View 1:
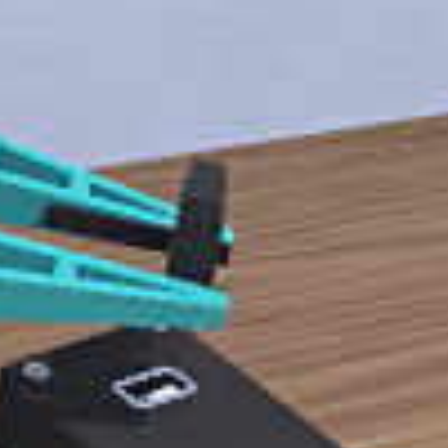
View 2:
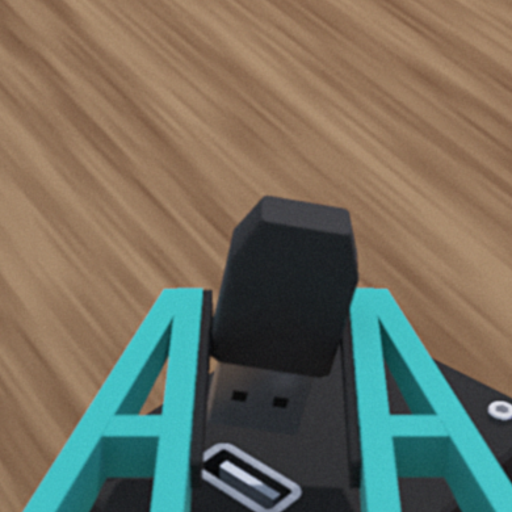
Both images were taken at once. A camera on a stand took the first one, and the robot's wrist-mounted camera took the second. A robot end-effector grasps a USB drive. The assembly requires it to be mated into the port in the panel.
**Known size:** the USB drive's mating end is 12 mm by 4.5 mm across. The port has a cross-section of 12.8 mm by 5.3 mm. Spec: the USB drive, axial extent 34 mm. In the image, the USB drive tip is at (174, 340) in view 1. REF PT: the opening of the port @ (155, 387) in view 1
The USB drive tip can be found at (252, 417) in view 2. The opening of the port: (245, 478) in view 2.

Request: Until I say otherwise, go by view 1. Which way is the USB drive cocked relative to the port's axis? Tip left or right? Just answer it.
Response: right
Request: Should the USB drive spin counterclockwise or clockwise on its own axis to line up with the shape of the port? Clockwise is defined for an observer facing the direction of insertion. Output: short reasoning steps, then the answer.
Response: Across its tip, its midline runs from (161, 338) to (188, 343)
Matched to the port, that would run from (165, 333) to (184, 348)
So it's rolled about 41° counterclockwise
Final answer: clockwise
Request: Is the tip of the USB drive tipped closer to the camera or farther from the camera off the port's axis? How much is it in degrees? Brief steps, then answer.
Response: Tip at (174, 340)
30 mm back along its center line: (204, 198)
If it were straight, that would be at (226, 187)
The difference has a component of 13.8 px closer to the camera
At about 2.84 px/mm, that's 13.8 / 2.84 = 4.9 mm
Its tail end leans asin(4.9 / 30) = 9° that way, so its tip points farther from the camera
Final answer: farther, 9°
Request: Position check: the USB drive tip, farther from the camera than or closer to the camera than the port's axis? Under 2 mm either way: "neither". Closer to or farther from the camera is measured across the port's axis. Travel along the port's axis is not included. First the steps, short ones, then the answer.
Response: View 1: tip at (174, 340), port at (155, 387)
View 2: tip at (252, 417), port at (245, 478)
Let g be the gap along the axis, d the offset away from view 1's camera, and s the offset to the right in view 1
s ≈ 0.7 mm
In view 1 it looks 8.3 mm out along the axis: 0.86 g + 0.52 d = 8.3
In view 2 it looks 0.5 mm across the axis (right is positive): -0.99 d + 0.1 s = 0.5
Solving: g = 9.9 mm, d = -0.4 mm
Final answer: neither
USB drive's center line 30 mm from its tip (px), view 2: (299, 239)
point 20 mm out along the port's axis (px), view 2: (250, 358)
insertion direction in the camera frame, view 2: [-0.05, 0.86, 0.51]
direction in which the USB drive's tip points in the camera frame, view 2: [-0.20, 0.79, 0.59]
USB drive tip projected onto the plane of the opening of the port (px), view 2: (249, 475)
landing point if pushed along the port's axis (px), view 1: (158, 389)
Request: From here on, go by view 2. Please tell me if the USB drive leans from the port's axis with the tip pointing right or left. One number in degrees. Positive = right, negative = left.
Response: -9
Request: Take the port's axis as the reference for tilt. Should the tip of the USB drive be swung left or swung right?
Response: It should be swung right.
